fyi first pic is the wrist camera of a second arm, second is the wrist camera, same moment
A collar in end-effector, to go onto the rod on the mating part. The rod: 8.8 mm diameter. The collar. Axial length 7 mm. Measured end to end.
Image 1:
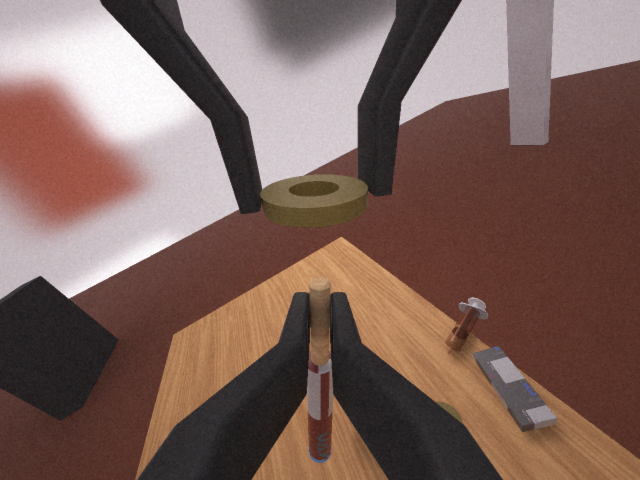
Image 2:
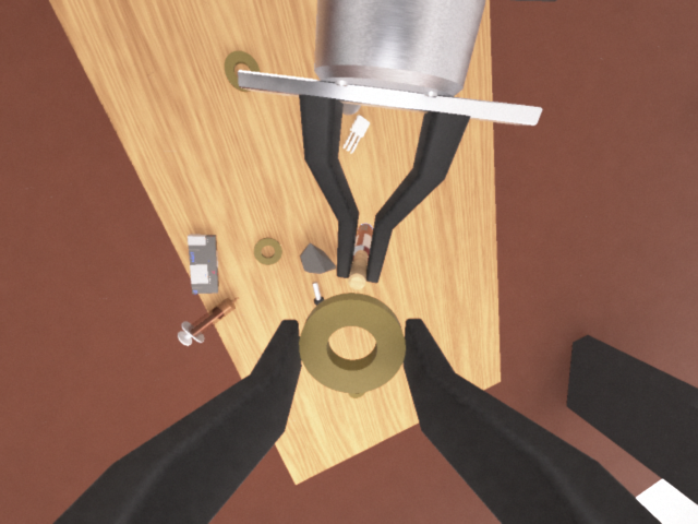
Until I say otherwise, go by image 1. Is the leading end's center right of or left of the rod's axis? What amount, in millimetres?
Left, 1.8 mm
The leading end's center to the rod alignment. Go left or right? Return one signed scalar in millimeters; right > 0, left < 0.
1.8
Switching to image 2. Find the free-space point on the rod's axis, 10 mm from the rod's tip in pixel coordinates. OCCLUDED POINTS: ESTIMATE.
(355, 291)
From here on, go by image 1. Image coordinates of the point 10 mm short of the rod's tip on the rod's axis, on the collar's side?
(320, 259)
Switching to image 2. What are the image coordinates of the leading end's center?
(352, 339)
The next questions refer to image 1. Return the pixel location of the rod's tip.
(320, 281)
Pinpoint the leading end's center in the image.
(315, 205)
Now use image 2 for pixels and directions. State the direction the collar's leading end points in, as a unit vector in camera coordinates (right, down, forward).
[0.03, -0.27, 0.96]
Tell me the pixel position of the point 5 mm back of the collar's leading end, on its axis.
(352, 345)
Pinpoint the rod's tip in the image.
(356, 282)
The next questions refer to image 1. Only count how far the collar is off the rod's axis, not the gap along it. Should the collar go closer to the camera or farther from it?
Closer
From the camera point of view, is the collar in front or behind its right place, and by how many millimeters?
Behind, 13.8 mm
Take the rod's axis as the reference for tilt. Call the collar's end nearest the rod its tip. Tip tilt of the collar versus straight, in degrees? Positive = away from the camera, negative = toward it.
+3°
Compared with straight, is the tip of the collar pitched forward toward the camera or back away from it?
The tip is pitched back away from the camera.
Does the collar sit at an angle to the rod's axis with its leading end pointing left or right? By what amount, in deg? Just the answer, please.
Right, 3°
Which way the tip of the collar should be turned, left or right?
It should be turned to the left.
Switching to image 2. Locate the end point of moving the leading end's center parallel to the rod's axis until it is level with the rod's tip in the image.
(356, 307)
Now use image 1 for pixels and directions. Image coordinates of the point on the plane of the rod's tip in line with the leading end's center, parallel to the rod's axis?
(315, 263)
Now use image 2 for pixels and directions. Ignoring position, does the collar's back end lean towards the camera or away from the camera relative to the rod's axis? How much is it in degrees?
Towards, 3°
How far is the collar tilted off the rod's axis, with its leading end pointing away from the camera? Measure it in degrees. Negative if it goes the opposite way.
3
